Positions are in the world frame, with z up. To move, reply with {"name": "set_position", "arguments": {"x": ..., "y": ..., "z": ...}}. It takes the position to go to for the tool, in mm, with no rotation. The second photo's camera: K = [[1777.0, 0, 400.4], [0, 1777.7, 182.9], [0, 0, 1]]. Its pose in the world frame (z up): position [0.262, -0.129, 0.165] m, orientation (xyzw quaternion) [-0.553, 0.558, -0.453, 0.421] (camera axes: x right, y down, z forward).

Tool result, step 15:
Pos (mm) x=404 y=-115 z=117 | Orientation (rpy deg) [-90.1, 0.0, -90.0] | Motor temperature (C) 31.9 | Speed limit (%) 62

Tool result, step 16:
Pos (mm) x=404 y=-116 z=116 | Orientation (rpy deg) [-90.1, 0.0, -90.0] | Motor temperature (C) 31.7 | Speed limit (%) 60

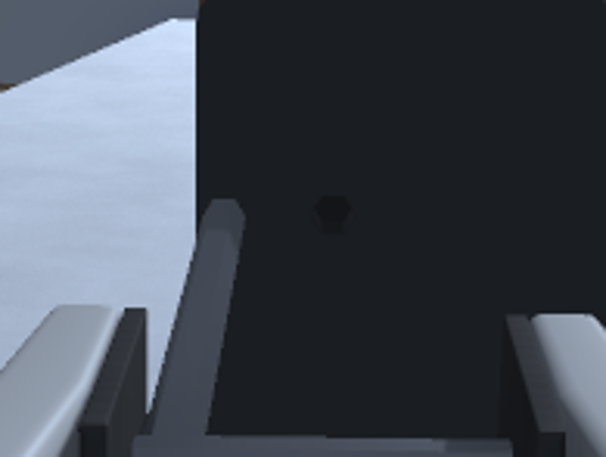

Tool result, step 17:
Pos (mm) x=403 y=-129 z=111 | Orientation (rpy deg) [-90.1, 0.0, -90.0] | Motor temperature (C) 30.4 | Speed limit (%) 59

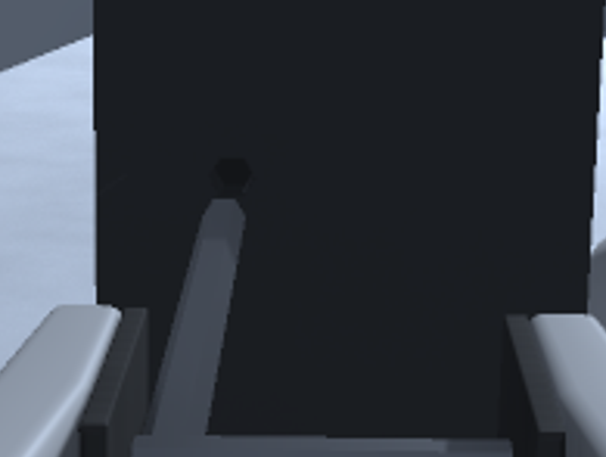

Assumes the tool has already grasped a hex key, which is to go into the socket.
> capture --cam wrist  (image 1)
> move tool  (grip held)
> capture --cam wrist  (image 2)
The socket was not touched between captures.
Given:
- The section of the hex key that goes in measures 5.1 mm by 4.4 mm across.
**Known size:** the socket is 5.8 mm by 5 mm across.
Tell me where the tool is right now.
x=403 y=-129 z=111
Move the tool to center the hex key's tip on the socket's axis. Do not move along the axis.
{"name": "set_position", "arguments": {"x": 403, "y": -129, "z": 111}}
